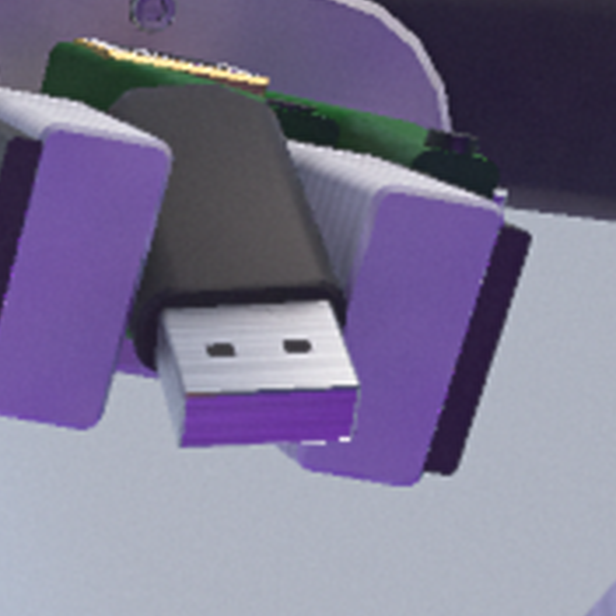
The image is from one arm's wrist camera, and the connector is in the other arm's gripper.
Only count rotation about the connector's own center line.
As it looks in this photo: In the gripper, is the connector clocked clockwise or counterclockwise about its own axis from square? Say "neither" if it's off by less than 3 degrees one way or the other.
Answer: Counterclockwise

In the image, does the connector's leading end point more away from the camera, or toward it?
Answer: Toward

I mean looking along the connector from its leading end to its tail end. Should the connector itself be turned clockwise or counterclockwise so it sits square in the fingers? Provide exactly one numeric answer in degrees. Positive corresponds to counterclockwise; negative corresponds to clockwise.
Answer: -15

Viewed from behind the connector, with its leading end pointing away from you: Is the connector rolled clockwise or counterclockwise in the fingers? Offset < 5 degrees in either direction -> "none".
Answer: Clockwise

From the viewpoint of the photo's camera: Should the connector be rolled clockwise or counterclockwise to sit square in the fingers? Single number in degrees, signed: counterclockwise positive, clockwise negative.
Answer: -15
